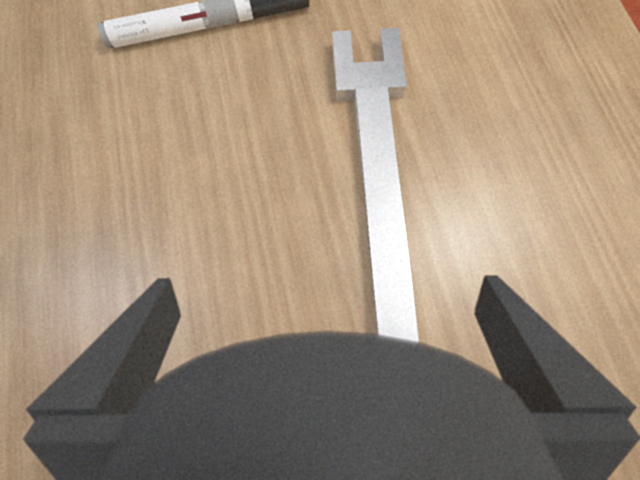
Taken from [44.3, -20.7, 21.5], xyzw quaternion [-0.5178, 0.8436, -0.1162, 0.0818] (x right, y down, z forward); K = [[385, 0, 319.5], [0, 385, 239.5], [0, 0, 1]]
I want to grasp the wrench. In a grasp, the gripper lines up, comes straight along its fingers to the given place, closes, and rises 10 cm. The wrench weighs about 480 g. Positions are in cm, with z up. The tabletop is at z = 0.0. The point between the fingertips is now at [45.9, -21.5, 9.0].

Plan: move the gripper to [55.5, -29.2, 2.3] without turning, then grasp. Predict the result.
The fingers miss it, and close on air.
